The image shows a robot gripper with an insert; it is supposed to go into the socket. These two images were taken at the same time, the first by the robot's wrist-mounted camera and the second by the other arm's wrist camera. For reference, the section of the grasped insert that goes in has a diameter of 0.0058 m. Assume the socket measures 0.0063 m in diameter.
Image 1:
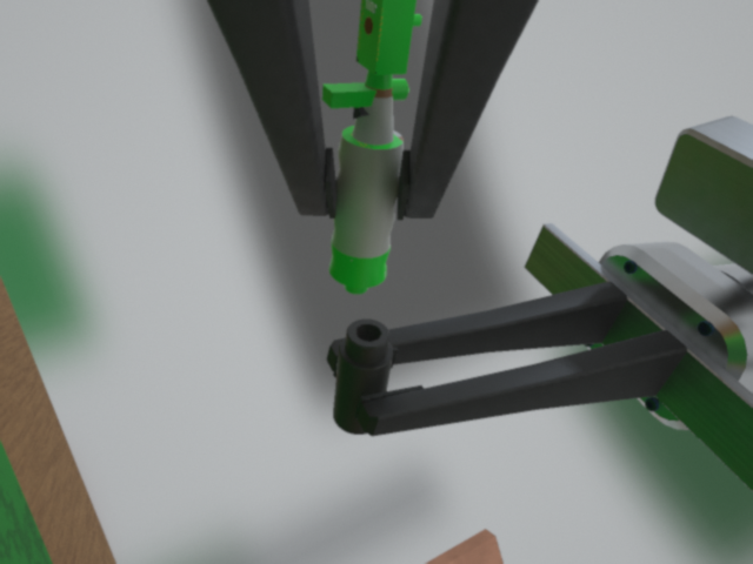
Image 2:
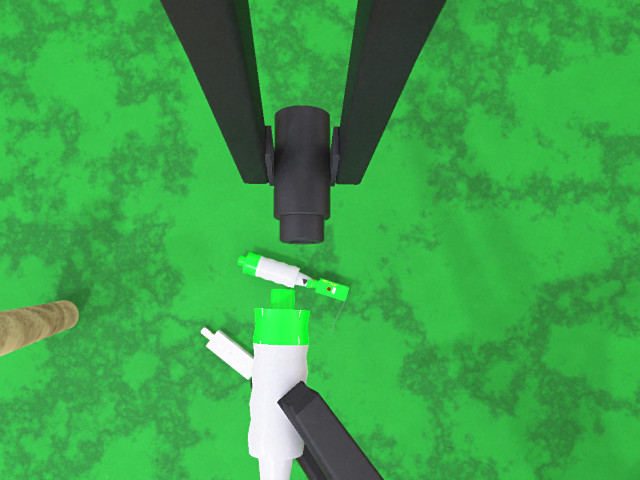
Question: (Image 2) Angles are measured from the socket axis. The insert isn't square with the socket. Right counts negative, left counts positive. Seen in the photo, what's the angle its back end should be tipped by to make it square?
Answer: -2°
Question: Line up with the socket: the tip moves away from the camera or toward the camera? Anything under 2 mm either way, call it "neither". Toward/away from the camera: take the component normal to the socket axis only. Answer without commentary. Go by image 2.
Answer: toward
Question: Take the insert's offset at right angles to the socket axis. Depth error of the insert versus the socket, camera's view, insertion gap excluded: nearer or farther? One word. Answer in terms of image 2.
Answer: farther
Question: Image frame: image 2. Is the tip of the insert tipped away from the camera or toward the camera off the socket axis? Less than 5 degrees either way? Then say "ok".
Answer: ok
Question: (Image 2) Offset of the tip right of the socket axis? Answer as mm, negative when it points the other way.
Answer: -4.4
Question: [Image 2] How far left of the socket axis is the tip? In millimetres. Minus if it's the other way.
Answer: +4.4
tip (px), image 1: (355, 287)
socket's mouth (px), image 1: (368, 332)
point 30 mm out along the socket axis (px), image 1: (381, 231)
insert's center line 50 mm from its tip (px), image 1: (379, 77)
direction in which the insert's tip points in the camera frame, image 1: [-0.11, 0.80, 0.58]
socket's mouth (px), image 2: (301, 242)
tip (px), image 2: (283, 289)
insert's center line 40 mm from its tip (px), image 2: (275, 460)
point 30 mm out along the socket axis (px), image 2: (301, 367)
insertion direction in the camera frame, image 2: [0.00, -0.99, 0.12]
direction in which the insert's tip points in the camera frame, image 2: [0.03, -0.99, 0.14]
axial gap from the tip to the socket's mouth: 11.5 mm
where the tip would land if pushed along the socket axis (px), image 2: (283, 243)
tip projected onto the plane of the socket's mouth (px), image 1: (352, 323)
